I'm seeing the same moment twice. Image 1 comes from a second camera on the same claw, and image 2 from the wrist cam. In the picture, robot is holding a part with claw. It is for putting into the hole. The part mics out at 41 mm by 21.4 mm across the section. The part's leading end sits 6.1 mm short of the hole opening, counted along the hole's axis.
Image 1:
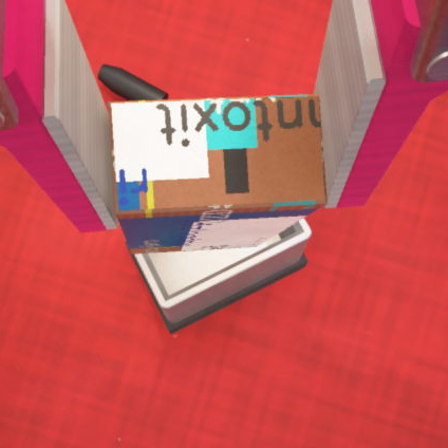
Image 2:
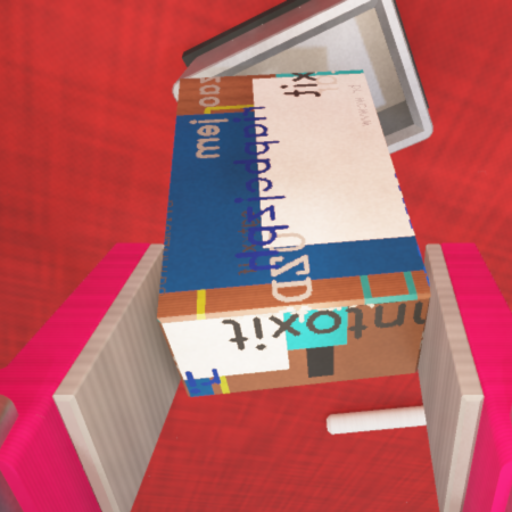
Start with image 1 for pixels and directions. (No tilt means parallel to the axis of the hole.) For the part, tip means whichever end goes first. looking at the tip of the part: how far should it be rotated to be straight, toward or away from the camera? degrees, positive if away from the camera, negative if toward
-13°

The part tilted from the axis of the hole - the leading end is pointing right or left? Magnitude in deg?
left, 6°

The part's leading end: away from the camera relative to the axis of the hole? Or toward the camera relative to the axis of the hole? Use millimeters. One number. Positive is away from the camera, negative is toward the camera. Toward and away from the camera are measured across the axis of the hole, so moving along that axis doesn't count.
1

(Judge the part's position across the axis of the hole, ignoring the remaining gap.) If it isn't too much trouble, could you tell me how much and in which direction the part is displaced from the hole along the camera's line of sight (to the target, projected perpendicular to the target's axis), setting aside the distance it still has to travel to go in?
1 mm away from the camera

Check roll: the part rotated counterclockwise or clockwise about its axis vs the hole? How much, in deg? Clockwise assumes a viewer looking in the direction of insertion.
clockwise, 23°
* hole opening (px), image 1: [213, 225]
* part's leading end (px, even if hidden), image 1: [192, 218]
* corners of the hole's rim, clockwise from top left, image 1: [132, 222], [256, 161], [297, 229], [168, 293]
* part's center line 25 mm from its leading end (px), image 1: [199, 202]
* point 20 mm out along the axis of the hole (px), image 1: [212, 200]
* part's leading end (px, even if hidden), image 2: [276, 116]
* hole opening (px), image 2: [306, 111]
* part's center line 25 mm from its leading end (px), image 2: [283, 179]
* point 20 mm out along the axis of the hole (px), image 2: [302, 139]
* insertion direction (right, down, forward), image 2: [-0.03, -0.63, 0.78]
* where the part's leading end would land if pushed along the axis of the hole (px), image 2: [278, 108]
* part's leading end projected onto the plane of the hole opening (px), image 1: [193, 225]
